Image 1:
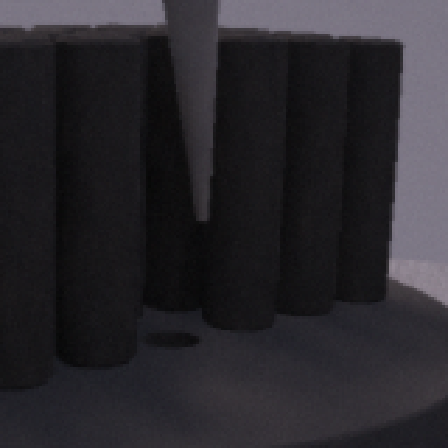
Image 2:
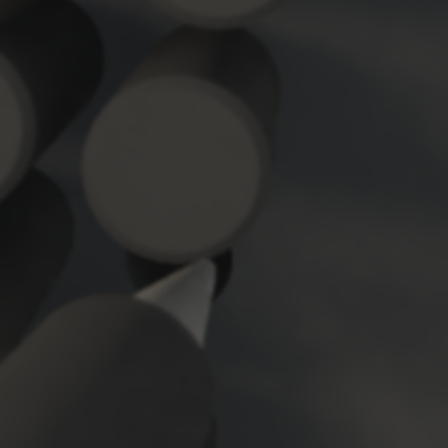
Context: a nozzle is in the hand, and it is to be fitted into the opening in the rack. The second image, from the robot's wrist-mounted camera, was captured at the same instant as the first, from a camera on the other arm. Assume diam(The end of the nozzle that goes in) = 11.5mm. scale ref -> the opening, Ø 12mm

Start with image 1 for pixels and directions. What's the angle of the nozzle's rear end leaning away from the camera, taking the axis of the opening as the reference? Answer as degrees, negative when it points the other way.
3
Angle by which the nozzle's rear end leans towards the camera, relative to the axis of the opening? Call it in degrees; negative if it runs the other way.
-3
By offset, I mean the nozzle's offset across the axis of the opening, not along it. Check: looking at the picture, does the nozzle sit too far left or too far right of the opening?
Too far right
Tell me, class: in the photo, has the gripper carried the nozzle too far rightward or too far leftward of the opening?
It has carried it too far rightward.
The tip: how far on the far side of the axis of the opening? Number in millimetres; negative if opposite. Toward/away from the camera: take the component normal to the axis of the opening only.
0.8
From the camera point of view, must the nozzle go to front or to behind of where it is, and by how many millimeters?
To front, 0.8 mm
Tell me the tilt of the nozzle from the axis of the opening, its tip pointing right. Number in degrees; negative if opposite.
4
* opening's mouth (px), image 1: [170, 339]
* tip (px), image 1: [202, 220]
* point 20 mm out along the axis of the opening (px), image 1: [173, 241]
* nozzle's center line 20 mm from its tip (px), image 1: [197, 117]
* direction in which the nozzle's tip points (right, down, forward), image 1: [0.06, 0.93, 0.35]
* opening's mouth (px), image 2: [179, 260]
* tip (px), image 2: [204, 270]
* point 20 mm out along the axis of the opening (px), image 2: [167, 298]
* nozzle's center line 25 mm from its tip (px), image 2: [163, 326]
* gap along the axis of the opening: 24.2 mm
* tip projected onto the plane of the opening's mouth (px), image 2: [215, 227]
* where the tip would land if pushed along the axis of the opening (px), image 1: [198, 339]
